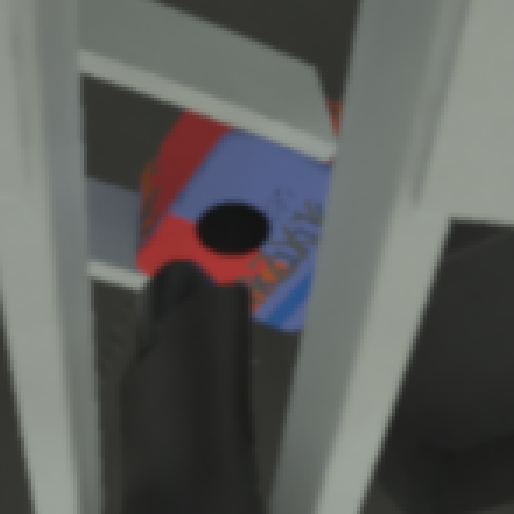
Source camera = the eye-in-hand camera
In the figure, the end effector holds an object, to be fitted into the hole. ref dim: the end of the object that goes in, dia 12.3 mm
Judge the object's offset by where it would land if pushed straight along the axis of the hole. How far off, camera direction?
14.9 mm too close to the camera.
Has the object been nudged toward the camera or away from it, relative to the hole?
Toward it
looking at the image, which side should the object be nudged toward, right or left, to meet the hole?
right
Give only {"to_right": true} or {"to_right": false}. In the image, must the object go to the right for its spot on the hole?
{"to_right": true}
